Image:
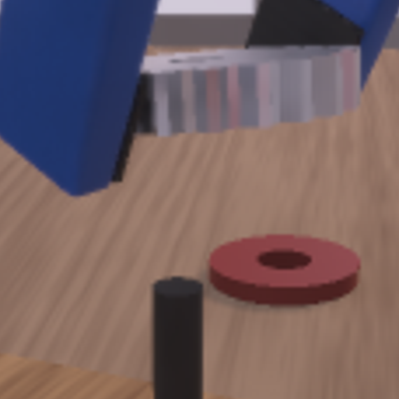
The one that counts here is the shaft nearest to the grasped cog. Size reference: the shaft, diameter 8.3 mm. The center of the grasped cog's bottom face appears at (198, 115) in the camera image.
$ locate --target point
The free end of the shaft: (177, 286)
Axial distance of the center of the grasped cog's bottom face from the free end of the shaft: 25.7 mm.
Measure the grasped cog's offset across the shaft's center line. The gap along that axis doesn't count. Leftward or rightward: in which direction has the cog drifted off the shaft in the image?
Rightward
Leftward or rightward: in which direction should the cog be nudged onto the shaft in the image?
Leftward
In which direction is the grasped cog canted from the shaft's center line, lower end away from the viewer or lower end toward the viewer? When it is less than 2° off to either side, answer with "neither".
Toward
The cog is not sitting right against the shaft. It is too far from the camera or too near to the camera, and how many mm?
Too far from the camera, by 3.7 mm.
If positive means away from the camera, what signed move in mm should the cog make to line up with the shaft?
-3.7 mm
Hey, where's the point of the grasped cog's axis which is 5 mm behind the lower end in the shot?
(196, 80)
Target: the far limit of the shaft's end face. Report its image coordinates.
(177, 277)
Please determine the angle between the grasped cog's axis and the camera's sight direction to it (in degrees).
85°
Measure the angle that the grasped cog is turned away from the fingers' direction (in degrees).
30°
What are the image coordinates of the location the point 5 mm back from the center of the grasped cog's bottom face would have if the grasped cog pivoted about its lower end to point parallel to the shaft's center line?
(198, 81)
